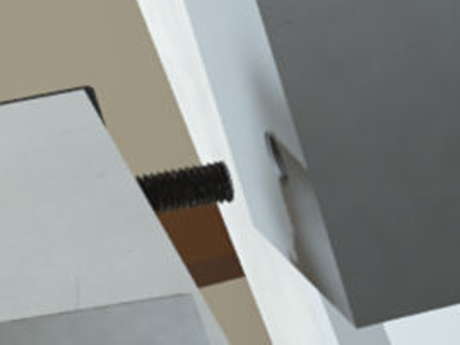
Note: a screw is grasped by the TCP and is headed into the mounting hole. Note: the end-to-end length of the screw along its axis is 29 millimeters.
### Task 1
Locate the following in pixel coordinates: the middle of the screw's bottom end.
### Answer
(227,180)

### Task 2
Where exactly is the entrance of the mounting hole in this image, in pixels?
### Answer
(276,158)

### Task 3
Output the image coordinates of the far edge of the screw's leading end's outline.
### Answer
(223,181)

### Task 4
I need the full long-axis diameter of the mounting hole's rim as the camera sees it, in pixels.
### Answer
51

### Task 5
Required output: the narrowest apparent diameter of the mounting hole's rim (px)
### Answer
11

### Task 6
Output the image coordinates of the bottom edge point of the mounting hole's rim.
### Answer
(285,183)

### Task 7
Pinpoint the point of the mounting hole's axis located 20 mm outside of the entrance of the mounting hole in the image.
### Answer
(129,199)

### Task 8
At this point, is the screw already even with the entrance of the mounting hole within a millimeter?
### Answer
no

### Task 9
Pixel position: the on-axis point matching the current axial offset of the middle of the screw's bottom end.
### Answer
(225,173)

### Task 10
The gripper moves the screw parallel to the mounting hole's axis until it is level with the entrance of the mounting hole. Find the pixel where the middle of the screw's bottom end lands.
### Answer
(278,166)

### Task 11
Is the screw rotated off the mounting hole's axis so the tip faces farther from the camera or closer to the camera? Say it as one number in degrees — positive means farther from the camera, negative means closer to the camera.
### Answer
+3

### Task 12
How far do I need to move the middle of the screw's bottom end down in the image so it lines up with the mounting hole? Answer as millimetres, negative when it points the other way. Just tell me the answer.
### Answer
-1.1

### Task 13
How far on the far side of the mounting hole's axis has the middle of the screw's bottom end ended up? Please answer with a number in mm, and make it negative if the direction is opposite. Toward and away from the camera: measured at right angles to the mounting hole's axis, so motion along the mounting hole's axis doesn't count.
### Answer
+0.4

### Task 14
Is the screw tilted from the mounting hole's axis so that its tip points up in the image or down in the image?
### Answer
down

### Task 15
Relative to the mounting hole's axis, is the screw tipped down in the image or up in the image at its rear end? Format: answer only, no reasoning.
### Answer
up
